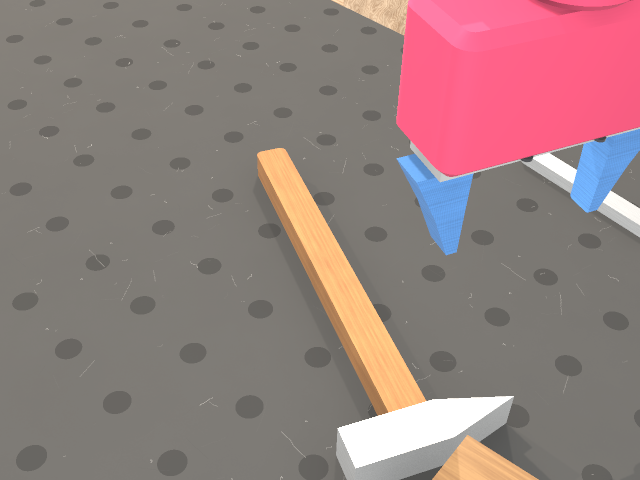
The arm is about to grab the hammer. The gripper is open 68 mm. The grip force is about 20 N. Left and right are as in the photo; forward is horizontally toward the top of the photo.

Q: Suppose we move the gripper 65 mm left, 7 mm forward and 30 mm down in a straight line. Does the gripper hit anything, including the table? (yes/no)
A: no
